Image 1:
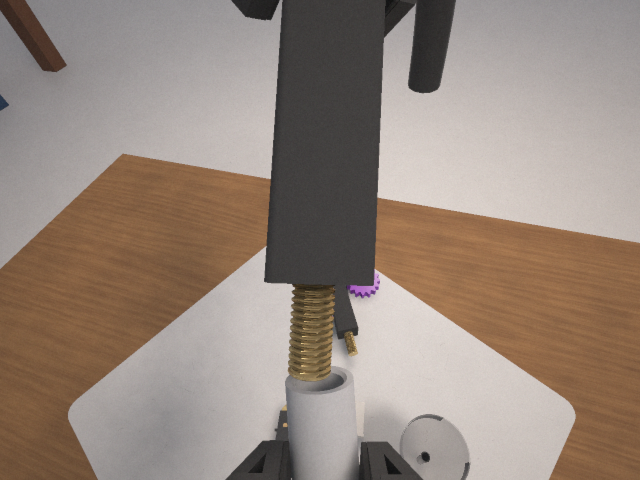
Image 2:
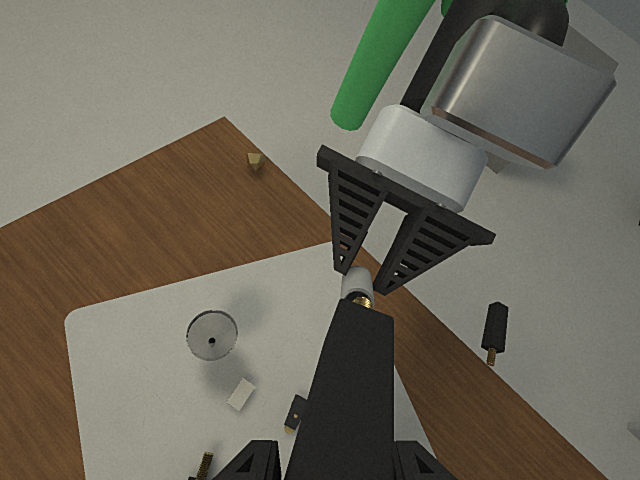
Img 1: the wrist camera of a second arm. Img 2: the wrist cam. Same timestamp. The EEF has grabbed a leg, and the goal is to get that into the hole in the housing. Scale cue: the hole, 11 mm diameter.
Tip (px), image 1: [309, 372]
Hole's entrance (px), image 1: [319, 378]
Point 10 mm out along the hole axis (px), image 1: [316, 334]
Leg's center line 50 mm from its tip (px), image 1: [321, 147]
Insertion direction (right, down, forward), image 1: [0.07, 1.00, 0.00]
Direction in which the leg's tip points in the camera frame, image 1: [-0.05, 1.00, 0.05]
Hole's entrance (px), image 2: [357, 303]
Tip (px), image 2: [361, 306]
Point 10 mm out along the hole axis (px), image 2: [357, 315]
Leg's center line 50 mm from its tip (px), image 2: [350, 378]
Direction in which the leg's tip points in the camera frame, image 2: [0.19, -0.24, 0.95]
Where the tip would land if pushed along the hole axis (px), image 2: [361, 304]
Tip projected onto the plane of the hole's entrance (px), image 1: [309, 379]
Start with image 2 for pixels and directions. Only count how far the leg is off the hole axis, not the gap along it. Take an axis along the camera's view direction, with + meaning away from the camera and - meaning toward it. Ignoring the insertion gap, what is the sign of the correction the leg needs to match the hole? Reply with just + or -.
-
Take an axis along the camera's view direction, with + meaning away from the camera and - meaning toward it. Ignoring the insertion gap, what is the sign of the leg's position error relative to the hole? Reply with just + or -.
+
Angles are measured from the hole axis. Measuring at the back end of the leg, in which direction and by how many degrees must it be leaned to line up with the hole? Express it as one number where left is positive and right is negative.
-5°
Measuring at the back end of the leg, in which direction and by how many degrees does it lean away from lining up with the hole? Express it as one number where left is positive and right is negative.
+5°
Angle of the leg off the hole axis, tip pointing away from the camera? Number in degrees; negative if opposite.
+5
